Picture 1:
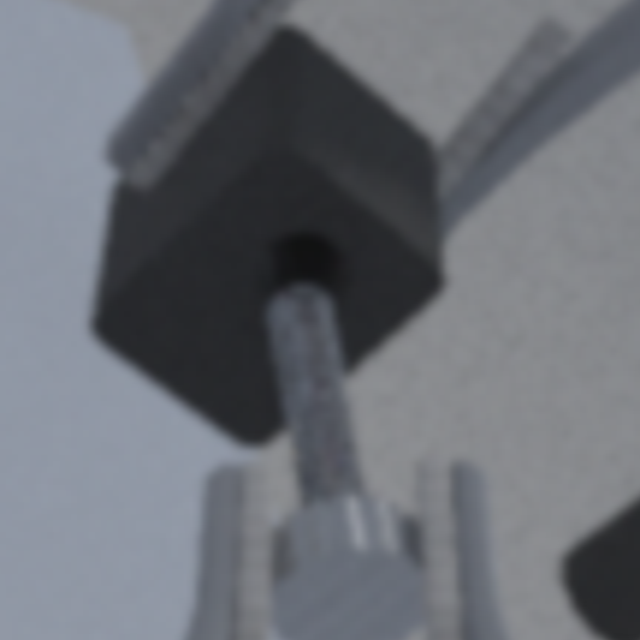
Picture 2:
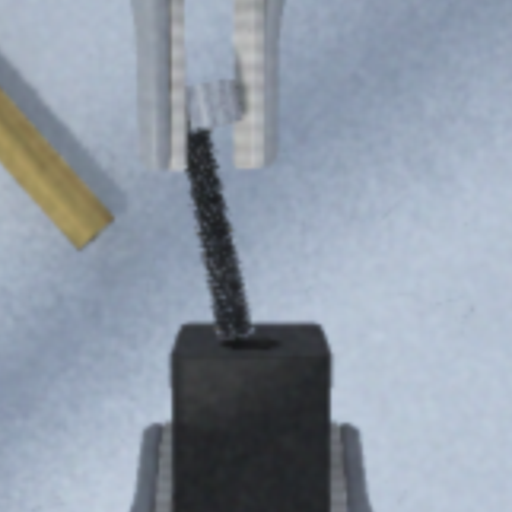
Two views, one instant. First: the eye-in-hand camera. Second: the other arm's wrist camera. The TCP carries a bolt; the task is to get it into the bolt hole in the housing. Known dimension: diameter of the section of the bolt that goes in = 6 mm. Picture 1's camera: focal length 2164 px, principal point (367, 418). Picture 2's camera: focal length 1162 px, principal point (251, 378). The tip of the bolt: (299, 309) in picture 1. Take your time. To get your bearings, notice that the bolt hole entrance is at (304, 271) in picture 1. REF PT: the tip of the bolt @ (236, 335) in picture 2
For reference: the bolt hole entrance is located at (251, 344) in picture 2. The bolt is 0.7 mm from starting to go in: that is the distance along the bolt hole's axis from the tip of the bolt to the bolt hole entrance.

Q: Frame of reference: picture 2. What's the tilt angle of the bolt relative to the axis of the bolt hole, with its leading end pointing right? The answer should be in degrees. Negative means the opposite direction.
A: +11
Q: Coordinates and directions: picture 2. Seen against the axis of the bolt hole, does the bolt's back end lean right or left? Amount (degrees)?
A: left, 11°
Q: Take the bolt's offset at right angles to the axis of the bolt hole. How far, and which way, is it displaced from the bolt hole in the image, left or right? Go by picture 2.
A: 2.3 mm left
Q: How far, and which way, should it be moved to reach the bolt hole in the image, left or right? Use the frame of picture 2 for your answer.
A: 2.3 mm right
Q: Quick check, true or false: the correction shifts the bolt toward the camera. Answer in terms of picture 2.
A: True
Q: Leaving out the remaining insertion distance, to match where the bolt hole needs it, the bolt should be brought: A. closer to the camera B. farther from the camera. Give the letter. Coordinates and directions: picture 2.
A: A
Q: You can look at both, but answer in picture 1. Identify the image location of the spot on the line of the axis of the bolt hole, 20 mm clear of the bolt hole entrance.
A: (301, 396)
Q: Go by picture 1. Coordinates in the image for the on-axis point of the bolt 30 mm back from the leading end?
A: (341, 546)
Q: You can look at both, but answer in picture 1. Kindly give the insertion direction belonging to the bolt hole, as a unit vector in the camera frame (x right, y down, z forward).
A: [-0.01, -0.59, 0.80]
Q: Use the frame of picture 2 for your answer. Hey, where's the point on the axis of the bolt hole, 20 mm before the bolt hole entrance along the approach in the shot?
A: (251, 207)
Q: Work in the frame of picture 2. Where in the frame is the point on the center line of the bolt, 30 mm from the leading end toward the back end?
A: (195, 135)
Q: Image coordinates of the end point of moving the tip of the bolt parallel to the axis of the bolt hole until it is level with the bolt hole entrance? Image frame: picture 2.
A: (236, 340)
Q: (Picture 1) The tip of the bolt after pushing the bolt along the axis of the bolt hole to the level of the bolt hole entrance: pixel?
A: (299, 305)
